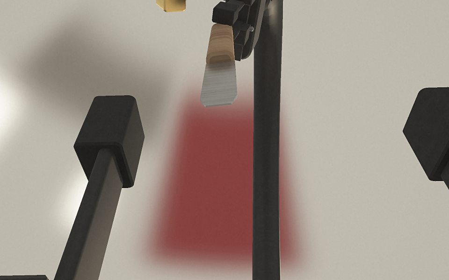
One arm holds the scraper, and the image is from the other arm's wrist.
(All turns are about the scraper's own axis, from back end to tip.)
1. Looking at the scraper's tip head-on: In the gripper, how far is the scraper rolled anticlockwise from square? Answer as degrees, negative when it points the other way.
15
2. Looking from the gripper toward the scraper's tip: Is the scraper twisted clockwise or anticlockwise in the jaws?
clockwise
